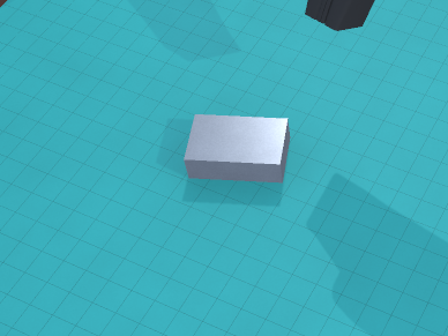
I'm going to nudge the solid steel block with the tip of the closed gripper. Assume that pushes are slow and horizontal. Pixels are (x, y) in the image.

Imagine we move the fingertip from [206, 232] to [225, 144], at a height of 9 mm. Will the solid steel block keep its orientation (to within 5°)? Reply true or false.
false
